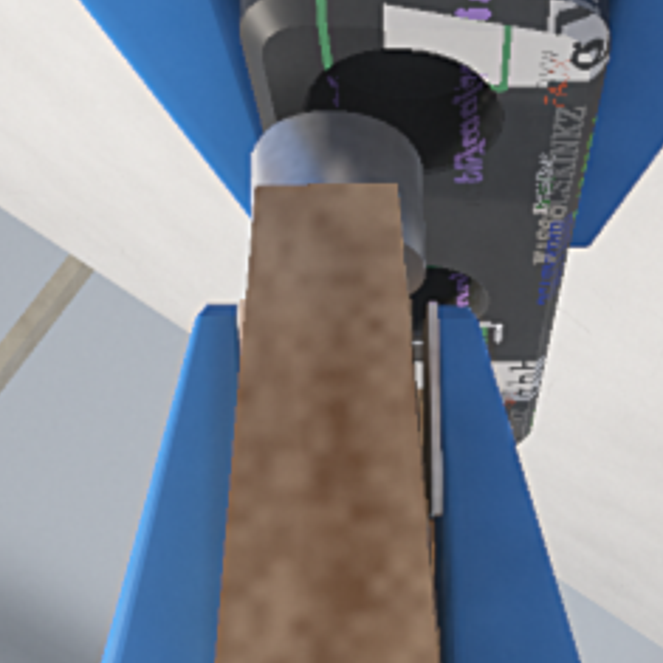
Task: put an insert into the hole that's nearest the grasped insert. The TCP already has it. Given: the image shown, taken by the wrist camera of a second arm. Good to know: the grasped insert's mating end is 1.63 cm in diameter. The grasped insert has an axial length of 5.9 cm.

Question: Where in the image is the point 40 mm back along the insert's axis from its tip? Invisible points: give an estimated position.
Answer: [343, 557]

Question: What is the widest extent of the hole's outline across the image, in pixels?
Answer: 192 px

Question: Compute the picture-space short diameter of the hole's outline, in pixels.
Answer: 121 px

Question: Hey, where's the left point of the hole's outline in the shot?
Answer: [308, 111]

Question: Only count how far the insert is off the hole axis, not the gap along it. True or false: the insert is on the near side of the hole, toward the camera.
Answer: False

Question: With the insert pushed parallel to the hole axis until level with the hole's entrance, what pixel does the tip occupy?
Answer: [338, 143]

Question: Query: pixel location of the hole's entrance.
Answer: [405, 117]

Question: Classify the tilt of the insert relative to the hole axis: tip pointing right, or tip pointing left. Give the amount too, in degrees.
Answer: left, 1°

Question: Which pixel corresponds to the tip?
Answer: [338, 160]

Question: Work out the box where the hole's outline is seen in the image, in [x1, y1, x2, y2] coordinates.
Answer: [308, 51, 500, 173]
